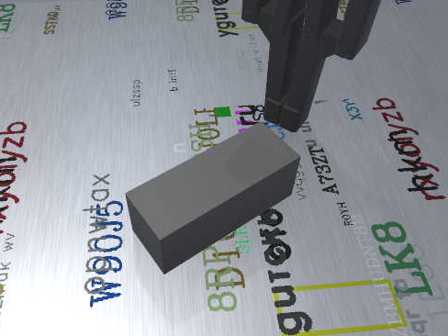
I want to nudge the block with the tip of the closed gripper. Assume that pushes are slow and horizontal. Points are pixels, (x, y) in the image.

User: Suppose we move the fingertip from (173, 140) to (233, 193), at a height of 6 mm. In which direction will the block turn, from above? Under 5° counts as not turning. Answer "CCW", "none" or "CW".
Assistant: CW
